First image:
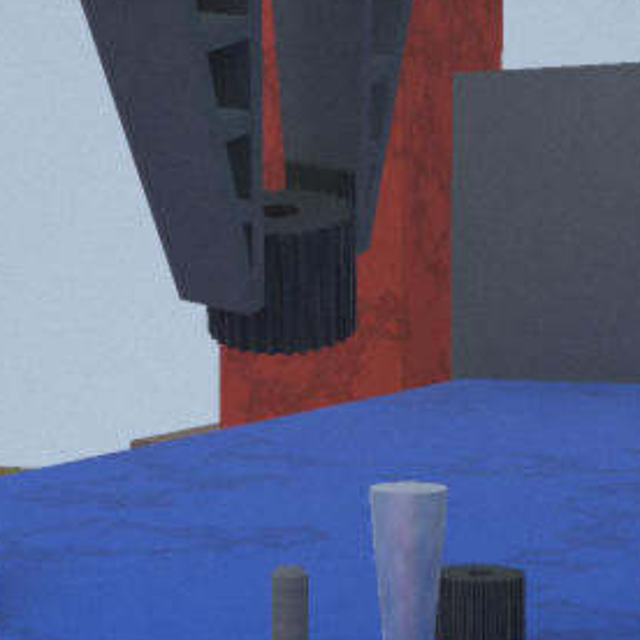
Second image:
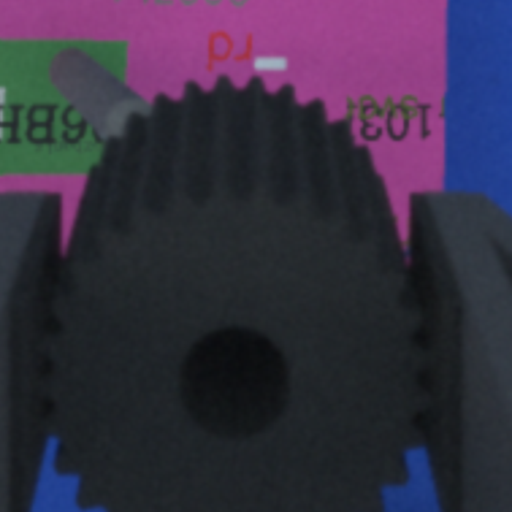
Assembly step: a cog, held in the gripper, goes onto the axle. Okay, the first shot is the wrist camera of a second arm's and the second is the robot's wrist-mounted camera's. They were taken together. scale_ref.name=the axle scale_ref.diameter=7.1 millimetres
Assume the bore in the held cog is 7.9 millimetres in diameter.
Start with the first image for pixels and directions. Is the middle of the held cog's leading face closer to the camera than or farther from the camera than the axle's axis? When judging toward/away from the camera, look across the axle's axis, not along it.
Closer

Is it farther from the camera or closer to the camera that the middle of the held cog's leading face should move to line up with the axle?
Farther

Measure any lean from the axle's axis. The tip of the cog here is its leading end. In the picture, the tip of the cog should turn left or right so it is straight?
left

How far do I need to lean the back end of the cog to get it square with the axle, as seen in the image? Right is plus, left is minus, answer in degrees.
2°

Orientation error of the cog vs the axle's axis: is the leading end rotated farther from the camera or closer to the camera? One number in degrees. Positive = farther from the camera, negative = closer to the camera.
20

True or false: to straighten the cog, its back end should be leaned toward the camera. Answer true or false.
false
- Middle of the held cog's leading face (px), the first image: (283, 326)
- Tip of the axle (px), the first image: (289, 566)
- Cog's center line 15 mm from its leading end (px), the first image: (279, 250)
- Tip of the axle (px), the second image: (136, 130)
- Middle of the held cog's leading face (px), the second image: (234, 231)
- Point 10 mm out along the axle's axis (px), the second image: (154, 147)
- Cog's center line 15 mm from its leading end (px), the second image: (234, 324)
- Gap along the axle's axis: 45.9 mm
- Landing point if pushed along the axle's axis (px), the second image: (126, 129)
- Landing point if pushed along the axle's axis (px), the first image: (285, 567)
